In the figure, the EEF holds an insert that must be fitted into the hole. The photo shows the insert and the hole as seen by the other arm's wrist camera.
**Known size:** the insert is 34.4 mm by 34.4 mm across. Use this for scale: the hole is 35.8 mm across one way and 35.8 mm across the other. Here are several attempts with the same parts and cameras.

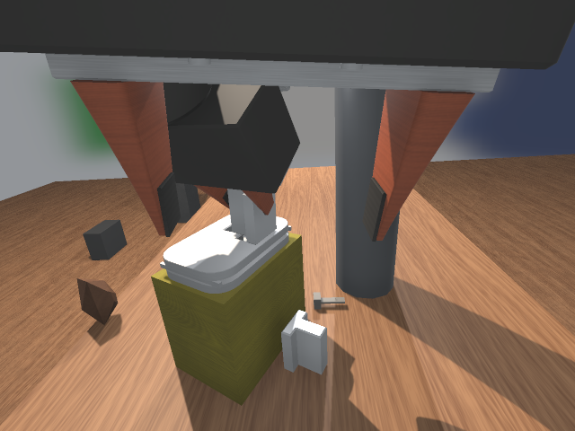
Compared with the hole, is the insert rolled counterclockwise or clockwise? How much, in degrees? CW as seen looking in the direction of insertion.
1° counterclockwise
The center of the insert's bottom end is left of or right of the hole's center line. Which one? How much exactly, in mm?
8 mm right
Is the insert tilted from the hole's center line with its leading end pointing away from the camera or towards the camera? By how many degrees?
2° away

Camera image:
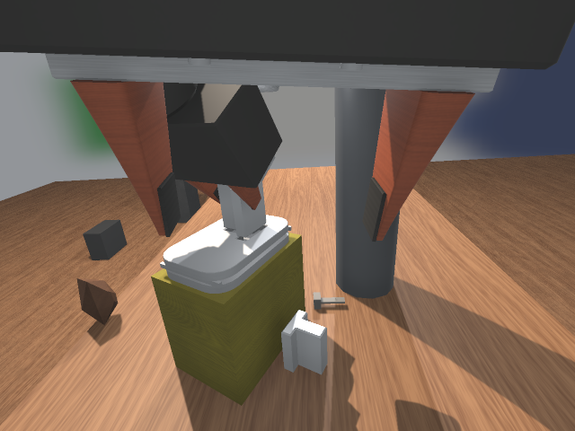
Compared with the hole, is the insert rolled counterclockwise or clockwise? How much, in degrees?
0°
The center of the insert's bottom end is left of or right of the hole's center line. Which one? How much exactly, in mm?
0 mm
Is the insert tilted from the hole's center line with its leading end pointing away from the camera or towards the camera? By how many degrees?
0°

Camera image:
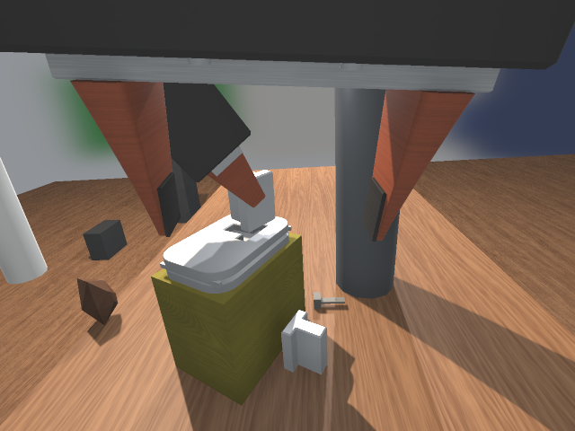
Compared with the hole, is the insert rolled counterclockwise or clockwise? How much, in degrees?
9° clockwise
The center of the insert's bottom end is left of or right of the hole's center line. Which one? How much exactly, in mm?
8 mm right
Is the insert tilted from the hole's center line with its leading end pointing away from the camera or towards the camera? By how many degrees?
3° away

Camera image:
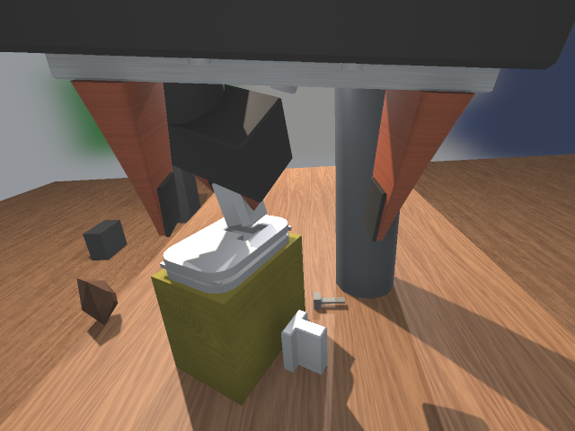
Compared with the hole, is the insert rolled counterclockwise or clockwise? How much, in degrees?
9° counterclockwise
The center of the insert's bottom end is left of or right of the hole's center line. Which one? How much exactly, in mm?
4 mm right
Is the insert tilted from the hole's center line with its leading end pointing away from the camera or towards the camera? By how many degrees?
10° towards

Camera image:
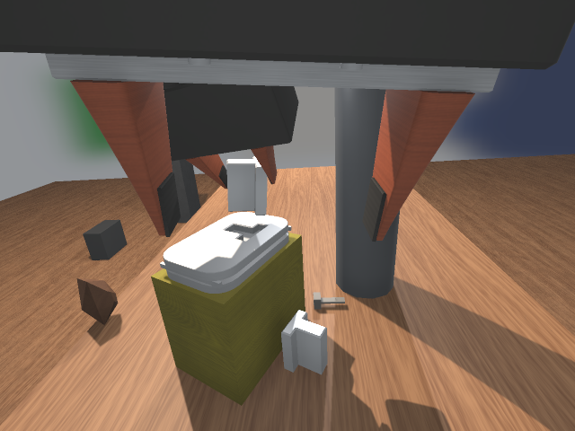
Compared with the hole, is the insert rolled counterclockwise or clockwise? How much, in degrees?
41° counterclockwise
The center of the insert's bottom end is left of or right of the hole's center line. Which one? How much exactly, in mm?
6 mm right
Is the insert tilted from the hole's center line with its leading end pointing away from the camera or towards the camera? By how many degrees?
5° away

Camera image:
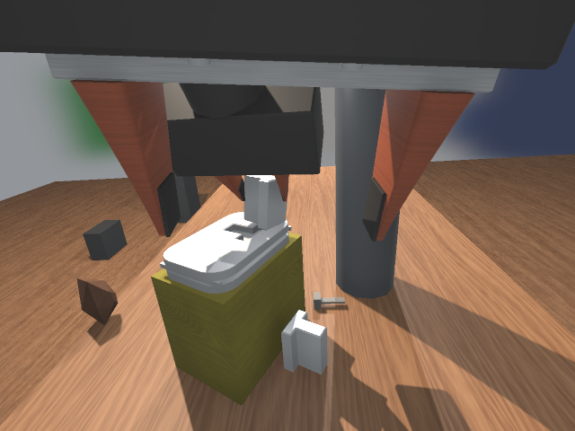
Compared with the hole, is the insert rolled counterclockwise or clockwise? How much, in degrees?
1° clockwise
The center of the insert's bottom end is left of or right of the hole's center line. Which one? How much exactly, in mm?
20 mm right
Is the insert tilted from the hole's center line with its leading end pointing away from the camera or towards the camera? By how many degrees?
3° towards

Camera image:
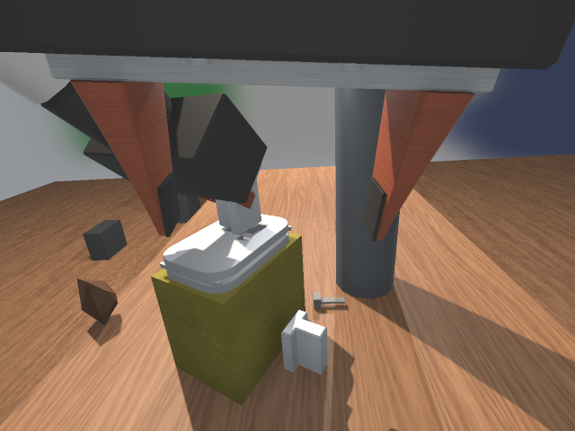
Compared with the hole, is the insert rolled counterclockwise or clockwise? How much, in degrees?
0°
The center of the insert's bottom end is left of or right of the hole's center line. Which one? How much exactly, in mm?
4 mm left
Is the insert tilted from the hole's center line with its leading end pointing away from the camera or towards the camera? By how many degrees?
1° towards

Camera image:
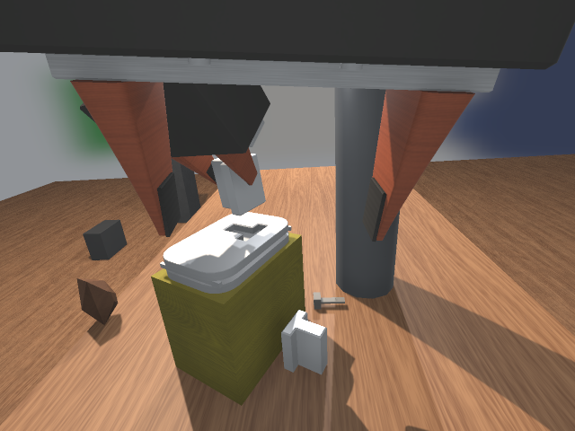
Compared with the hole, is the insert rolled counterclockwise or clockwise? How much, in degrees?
7° clockwise
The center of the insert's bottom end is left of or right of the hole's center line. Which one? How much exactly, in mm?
1 mm right
